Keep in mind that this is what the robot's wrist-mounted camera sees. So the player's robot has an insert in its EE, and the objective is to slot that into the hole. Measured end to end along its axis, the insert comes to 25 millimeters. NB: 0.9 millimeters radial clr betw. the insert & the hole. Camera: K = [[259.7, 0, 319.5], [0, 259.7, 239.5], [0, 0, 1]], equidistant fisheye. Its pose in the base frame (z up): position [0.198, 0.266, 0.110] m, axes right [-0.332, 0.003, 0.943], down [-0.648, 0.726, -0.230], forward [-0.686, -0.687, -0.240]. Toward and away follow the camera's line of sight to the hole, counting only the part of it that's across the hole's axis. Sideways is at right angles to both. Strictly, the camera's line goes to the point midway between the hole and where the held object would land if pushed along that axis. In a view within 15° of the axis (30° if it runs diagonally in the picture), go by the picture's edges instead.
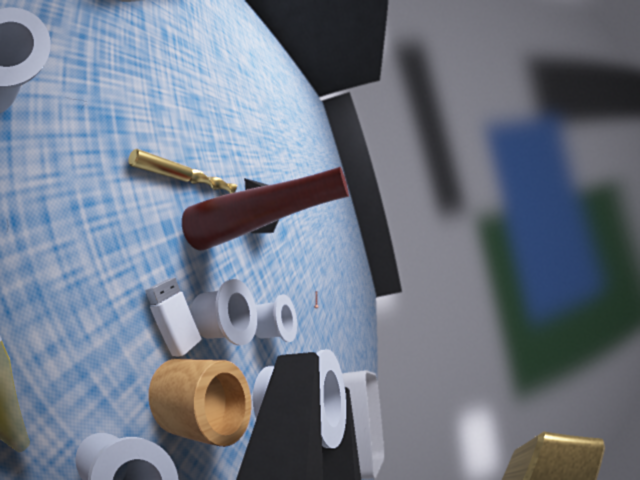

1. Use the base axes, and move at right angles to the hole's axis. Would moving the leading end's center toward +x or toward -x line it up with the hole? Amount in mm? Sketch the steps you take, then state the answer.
Move toward the bottom of the picture ≈ 3.0 mm, along [-0.14, 0.99, 0.00]
Move further from the camera ≈ 2.7 mm, along [-0.99, -0.14, 0.00]
x: 3.0 × -0.14 + 2.7 × -0.99 = -3.1 mm
Final answer: -x, 3.1 mm

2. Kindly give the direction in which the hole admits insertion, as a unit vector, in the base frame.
[0.00, 0.00, -1.00]

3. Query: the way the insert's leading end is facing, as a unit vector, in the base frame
[0.00, 0.00, -1.00]

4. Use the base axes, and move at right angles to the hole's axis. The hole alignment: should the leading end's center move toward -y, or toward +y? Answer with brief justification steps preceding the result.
Move toward the bottom of the picture ≈ 3.0 mm, along [-0.14, 0.99, 0.00]
Move further from the camera ≈ 2.7 mm, along [-0.99, -0.14, 0.00]
y: 3.0 × 0.99 + 2.7 × -0.14 = 2.6 mm
Final answer: +y

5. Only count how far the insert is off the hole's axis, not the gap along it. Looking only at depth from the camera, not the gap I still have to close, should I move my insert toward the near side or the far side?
Toward the far side.

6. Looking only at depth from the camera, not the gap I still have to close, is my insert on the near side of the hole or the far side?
It's on the near side.

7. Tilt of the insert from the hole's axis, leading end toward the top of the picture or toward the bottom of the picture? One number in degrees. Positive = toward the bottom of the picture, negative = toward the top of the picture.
0

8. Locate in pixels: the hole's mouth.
(226,403)

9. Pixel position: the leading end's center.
(272,400)

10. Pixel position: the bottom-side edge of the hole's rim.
(226,435)

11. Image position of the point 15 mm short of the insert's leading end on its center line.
(307,399)

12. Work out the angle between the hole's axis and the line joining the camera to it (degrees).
52 degrees

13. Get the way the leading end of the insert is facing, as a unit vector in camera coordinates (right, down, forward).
[-0.94, 0.23, 0.24]

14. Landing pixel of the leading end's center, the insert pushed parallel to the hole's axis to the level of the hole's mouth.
(223,397)

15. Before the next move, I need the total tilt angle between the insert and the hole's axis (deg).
0 degrees
